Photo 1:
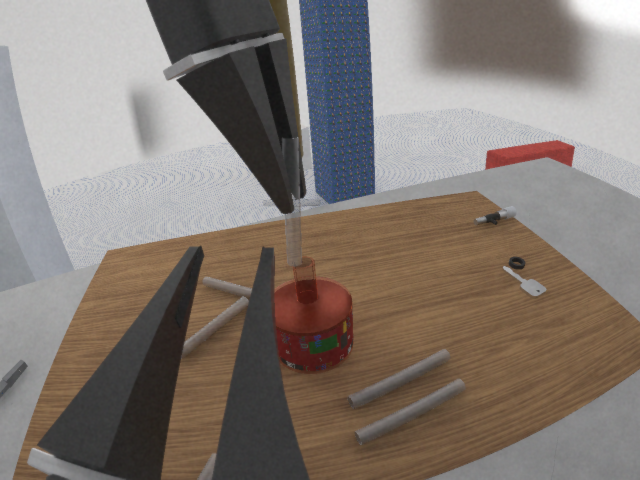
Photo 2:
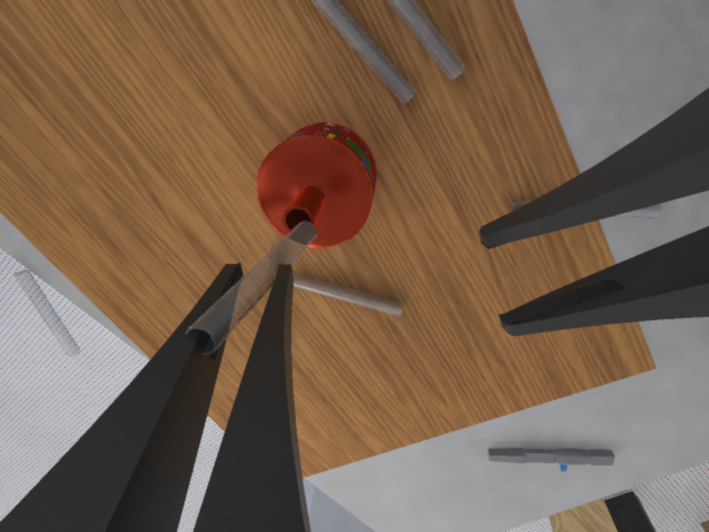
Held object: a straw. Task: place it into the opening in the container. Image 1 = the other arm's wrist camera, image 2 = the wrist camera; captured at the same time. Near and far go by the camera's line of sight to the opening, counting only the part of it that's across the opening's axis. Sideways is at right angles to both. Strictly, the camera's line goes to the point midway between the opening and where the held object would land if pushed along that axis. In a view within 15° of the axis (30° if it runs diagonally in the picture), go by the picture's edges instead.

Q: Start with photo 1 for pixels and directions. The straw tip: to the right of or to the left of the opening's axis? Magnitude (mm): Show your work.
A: Leading end at (294,263), opening at (303,262)
Gap along the axis ≈ 1.5 mm
Pushed straight in, it lands at (295,264)
Its miss has a component of 8.6 px to the left
Scale that way ≈ 1.47 px/mm
Offset = 8.6 / 1.47 = 5.9 mm
Answer: left, 5.9 mm

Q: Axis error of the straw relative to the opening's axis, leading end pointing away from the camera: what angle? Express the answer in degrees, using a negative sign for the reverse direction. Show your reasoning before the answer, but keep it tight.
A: If it were straight, the straw would be seen about 57° from end-on
It's seen about 65° from end-on
Its tail end leans 65 - 57 = 8° further from the camera, so its leading end points nearer to the camera
Answer: -8

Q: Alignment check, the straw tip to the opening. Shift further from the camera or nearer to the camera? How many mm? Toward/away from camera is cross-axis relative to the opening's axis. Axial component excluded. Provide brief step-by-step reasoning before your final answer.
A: Photo 1: leading end at (294,263), opening at (303,262)
Photo 2: leading end at (307,230), opening at (297,220)
Let g be the gap along the axis, d the offset away from photo 1's camera, and s the offset to the right in photo 1
s ≈ -5.9 mm
In photo 1 it looks 0.1 mm out along the axis: 0.84 g + 0.55 d + 0.01 s = 0.1
In photo 2 it looks 6.1 mm across the axis (right is positive): -0.5 d - 0.86 s = 6.1
Solving: g = 1.5 mm, d = -2.1 mm
Answer: further, 2.1 mm

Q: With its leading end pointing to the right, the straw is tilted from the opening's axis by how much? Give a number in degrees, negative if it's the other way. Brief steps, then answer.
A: Leading end at (294,263)
50 mm back along its center line: (291,190)
If it were straight, that would be at (285,195)
The difference has a component of 6.3 px to the right
At about 1.61 px/mm, that's 6.3 / 1.61 = 3.9 mm
Its tail end leans asin(3.9 / 50) = 4° that way, so its leading end points to the left
Answer: -4
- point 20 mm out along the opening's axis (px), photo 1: (300,236)
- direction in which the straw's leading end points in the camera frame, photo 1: [0.01, 0.93, 0.37]
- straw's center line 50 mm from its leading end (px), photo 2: (256,283)
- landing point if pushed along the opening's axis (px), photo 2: (307,229)

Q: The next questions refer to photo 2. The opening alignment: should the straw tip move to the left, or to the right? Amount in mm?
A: left, 6.0 mm

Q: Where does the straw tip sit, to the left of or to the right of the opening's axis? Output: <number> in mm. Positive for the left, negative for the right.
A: -6.0
